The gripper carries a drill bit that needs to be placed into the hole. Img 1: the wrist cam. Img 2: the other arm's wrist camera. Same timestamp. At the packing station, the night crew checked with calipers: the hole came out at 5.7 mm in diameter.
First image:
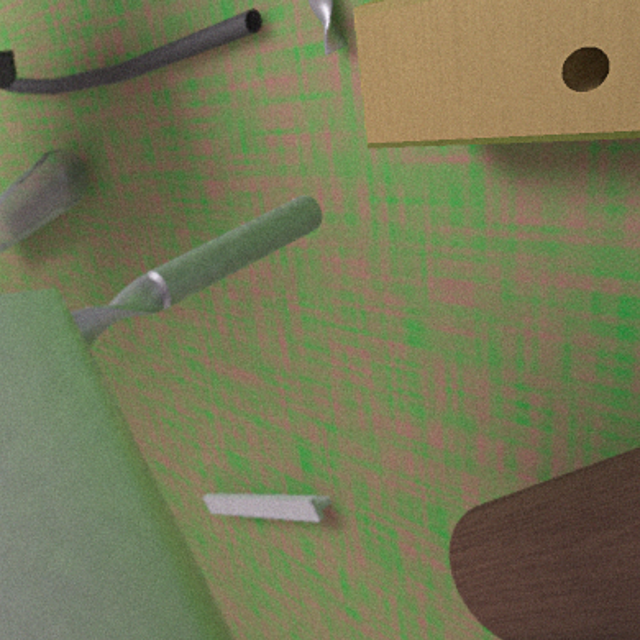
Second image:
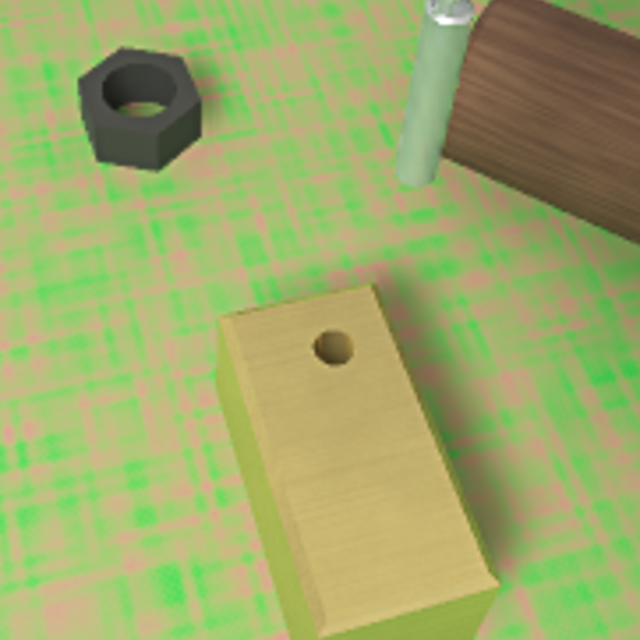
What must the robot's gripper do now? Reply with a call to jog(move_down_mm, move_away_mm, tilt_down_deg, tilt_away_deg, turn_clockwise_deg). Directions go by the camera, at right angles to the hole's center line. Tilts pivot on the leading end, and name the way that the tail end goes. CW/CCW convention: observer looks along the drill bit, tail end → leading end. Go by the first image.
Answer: jog(0.0, -6.9, 0, 0, 0)
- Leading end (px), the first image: [309, 211]
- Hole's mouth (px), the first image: [585, 69]
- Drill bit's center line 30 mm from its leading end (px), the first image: [108, 315]
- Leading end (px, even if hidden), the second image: [414, 173]
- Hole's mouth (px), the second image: [334, 347]
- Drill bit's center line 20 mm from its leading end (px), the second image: [444, 35]
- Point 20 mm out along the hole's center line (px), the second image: [348, 262]
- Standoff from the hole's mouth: 44 mm
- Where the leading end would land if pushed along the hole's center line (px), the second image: [368, 383]
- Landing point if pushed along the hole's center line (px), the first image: [533, 95]
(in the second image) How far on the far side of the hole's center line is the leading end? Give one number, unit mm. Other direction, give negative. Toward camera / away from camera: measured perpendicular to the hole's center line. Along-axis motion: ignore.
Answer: -4
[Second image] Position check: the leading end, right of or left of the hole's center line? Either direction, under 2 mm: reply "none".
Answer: Right
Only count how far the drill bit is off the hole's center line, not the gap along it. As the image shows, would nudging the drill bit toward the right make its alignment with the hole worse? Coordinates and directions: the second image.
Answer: Yes
